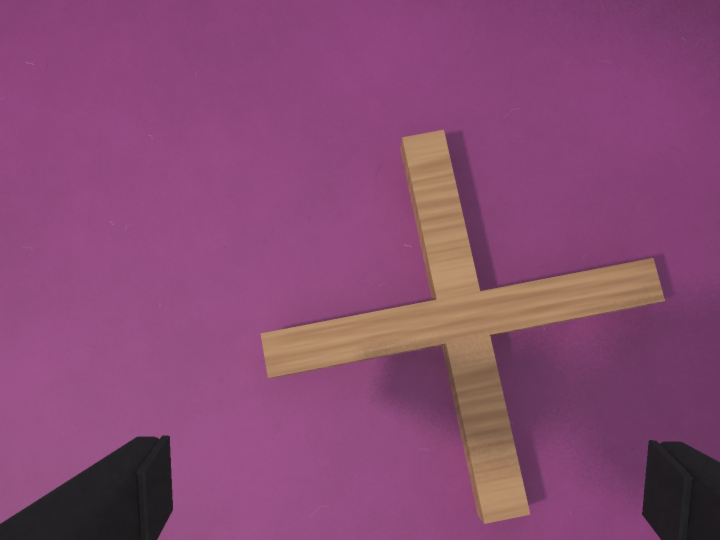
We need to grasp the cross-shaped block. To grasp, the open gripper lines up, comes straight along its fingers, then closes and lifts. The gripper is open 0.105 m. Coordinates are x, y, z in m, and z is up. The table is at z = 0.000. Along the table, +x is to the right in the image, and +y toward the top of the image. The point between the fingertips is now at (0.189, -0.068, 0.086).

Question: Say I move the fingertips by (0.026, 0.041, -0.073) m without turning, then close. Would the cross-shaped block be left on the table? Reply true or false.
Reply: true

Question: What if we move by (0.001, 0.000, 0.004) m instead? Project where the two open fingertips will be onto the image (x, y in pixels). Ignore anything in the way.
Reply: (169, 476) and (656, 481)

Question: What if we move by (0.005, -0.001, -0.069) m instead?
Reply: (248, 448) and (573, 451)

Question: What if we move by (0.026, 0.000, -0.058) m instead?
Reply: (310, 448) and (652, 451)
